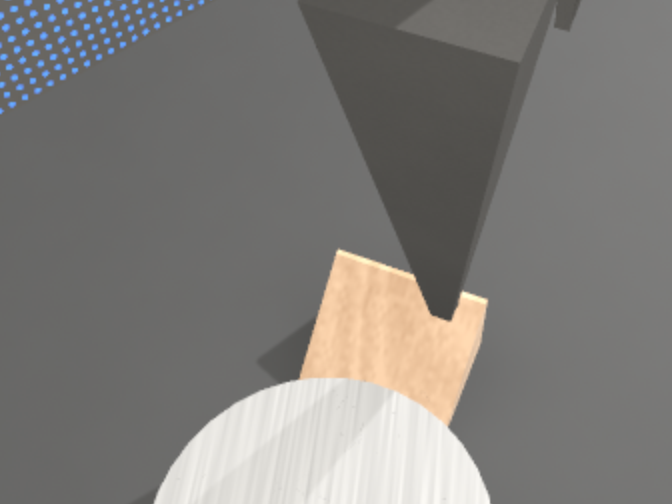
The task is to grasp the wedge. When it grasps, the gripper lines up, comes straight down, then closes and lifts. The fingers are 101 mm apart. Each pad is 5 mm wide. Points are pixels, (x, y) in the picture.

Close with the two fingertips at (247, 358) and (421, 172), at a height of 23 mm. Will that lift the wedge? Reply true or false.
false
